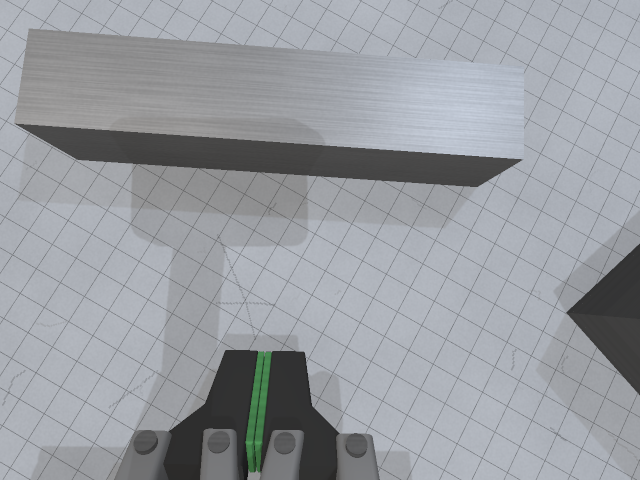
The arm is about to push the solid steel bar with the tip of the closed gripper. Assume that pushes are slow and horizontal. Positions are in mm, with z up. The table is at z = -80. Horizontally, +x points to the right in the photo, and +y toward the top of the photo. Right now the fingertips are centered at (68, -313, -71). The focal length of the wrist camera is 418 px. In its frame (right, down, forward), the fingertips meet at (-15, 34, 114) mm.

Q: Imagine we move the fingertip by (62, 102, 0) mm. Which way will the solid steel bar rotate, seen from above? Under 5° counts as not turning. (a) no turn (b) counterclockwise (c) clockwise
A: b

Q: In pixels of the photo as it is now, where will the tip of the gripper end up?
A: (473, 23)

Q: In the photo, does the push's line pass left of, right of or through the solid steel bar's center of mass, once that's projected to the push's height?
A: Right of it

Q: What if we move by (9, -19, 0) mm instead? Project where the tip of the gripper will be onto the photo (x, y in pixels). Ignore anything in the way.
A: (299, 438)

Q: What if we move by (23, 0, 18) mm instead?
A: (359, 380)

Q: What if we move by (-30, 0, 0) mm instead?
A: (155, 367)

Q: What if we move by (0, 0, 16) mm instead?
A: (259, 379)
